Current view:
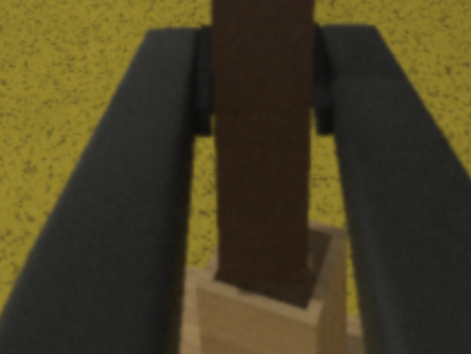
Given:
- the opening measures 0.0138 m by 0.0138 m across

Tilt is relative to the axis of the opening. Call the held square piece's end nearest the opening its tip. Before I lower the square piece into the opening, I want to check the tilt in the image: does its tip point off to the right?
No

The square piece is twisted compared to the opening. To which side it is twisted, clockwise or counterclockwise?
Counterclockwise

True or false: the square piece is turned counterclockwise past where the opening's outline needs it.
True

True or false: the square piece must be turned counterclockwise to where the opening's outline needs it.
False

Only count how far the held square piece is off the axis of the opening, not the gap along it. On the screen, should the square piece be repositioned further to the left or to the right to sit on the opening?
It should be repositioned further to the right.

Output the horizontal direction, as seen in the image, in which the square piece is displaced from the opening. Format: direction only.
left

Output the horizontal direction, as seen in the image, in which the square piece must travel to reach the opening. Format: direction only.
right
